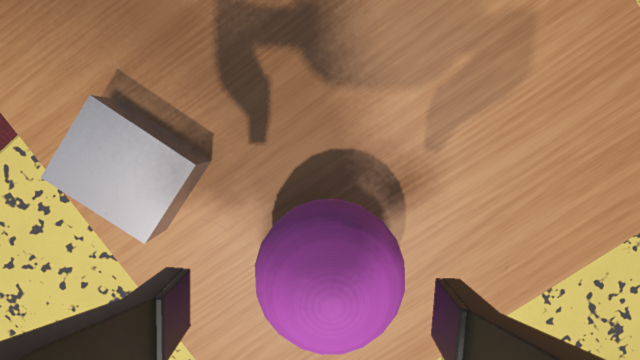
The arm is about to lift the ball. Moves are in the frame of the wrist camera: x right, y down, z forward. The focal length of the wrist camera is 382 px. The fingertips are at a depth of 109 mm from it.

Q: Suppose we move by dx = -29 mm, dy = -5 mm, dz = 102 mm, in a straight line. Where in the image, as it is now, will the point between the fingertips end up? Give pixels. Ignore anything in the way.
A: (262, 234)

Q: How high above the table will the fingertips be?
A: -9 mm

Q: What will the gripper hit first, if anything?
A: The ball

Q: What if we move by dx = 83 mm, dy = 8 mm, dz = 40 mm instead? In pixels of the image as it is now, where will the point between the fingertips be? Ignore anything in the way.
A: (527, 288)

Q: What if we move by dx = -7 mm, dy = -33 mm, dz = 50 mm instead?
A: (297, 184)

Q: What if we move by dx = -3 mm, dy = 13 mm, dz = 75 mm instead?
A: (308, 278)

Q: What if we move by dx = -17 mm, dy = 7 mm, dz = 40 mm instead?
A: (270, 287)

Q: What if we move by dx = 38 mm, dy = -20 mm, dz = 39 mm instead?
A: (411, 217)

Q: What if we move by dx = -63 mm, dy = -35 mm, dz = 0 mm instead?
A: (91, 177)
